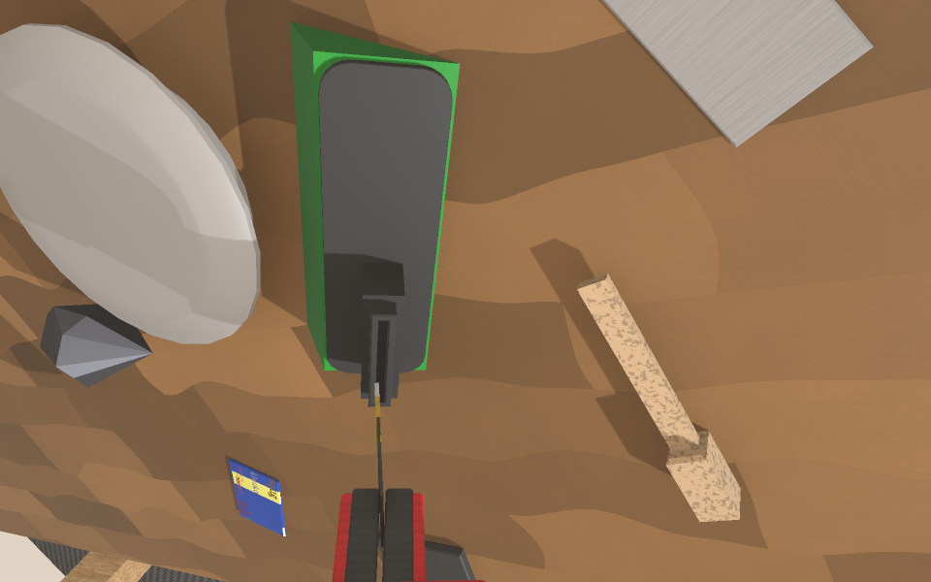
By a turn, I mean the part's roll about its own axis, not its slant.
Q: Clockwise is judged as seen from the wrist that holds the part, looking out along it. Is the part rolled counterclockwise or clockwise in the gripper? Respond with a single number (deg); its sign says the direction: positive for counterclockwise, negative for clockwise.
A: 2
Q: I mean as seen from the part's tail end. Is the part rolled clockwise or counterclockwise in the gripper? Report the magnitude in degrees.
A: Counterclockwise, 2°
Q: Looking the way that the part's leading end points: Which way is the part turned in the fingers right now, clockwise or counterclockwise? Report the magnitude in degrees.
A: Counterclockwise, 2°
